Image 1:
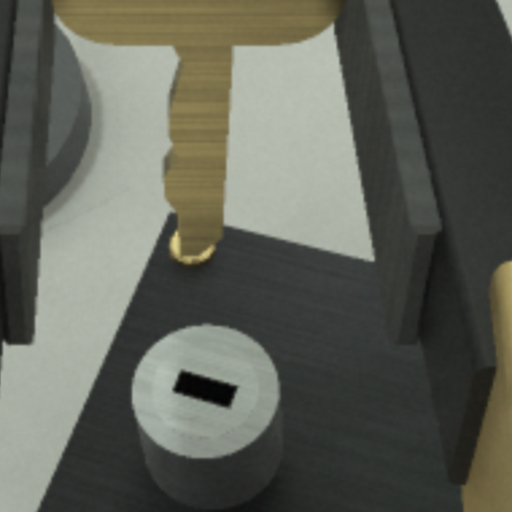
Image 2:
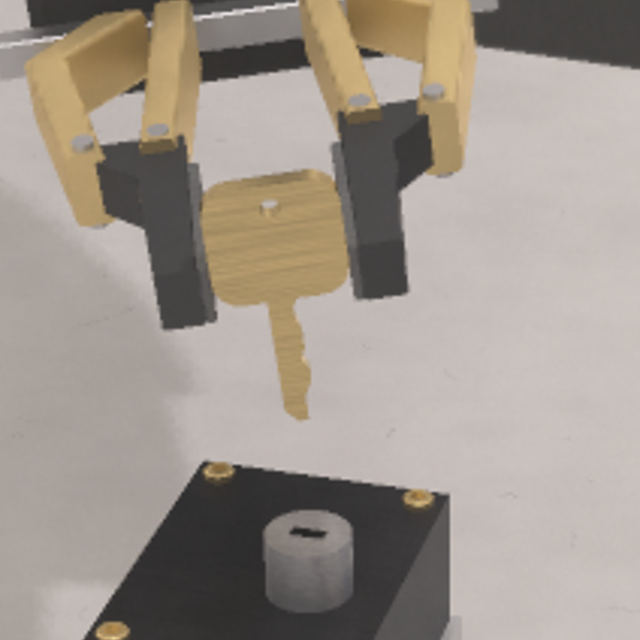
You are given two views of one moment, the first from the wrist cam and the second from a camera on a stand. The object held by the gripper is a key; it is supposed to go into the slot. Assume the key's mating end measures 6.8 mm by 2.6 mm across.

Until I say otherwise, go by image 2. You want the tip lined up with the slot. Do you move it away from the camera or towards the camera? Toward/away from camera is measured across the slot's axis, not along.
away
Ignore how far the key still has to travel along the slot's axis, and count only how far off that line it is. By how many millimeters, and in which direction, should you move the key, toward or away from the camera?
1.1 mm away from the camera
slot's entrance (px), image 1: (205,389)
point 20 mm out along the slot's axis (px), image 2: (305,447)
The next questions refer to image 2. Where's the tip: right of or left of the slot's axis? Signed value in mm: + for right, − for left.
-0.3
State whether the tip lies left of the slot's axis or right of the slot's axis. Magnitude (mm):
left, 0.3 mm
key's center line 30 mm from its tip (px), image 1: (196,27)
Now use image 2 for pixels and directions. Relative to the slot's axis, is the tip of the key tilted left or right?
right
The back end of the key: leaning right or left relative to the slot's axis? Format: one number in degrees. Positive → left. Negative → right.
6
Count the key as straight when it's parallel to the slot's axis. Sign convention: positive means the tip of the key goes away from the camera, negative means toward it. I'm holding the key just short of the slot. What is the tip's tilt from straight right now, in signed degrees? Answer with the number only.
7
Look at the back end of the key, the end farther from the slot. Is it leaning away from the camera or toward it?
Toward it
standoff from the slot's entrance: 27.7 mm
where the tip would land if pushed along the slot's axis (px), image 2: (306,536)
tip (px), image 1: (188,247)
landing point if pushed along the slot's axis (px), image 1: (207,380)
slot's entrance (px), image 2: (308,533)
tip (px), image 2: (303,416)
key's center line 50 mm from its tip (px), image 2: (269,205)
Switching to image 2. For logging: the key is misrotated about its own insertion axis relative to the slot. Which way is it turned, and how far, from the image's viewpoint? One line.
counterclockwise 22 degrees
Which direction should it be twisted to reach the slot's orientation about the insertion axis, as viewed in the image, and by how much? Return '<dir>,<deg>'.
clockwise,22
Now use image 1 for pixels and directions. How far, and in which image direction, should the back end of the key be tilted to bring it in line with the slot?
7° to the left
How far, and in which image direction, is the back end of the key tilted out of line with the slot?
7° to the right
